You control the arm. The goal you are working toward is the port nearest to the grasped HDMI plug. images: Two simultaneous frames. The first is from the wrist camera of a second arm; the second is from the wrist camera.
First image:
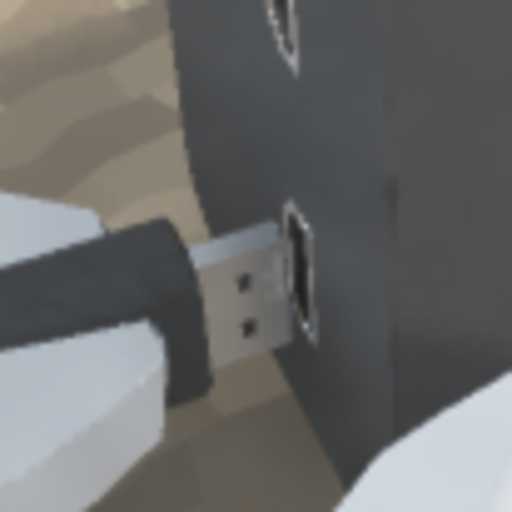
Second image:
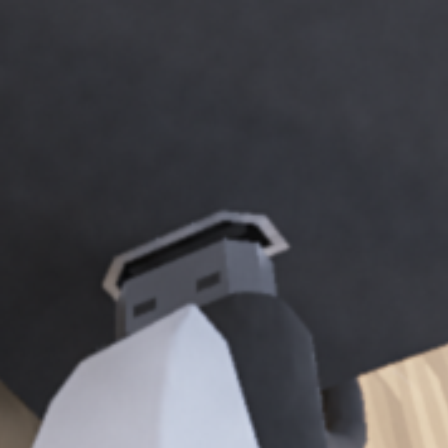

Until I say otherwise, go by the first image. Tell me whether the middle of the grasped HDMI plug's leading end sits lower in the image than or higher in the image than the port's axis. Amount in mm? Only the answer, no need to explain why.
Lower, 0.1 mm
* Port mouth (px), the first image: [299, 268]
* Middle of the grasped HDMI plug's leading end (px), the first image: [280, 275]
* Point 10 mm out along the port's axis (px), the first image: [200, 301]
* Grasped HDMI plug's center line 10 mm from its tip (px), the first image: [180, 308]
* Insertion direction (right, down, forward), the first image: [0.92, -0.31, 0.24]
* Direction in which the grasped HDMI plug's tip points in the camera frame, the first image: [0.92, -0.31, 0.25]
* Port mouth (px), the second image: [187, 258]
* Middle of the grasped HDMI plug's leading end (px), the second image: [187, 274]
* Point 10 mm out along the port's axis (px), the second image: [192, 343]
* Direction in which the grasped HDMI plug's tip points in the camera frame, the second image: [0.10, -0.66, 0.75]
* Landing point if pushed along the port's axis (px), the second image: [186, 258]
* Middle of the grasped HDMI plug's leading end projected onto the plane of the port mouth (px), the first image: [299, 269]
